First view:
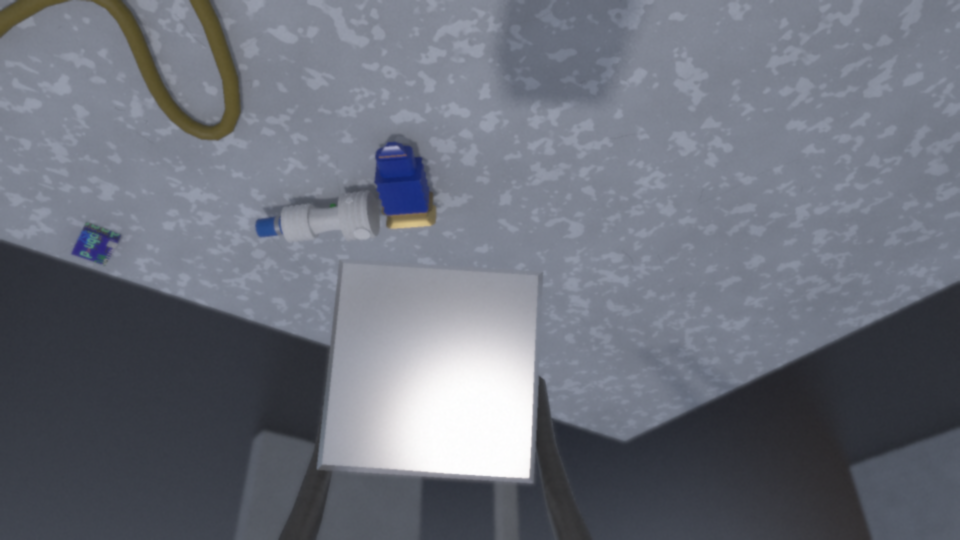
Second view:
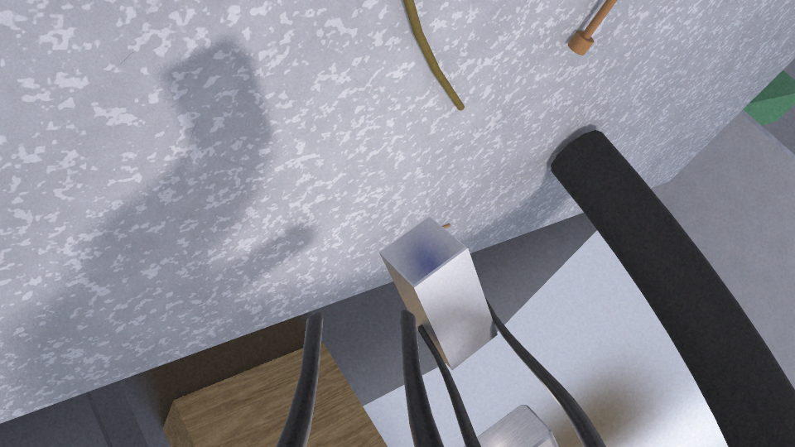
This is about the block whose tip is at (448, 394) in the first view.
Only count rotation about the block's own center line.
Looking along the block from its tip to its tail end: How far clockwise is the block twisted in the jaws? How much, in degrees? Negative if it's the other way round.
-5.4
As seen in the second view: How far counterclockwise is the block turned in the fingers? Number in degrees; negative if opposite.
5.4
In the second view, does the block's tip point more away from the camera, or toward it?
Toward
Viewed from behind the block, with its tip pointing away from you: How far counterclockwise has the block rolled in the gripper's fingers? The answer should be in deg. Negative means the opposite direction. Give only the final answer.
-5.4
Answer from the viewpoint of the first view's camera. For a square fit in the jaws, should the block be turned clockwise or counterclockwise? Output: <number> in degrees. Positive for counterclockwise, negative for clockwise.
5.4
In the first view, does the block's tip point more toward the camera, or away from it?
Away
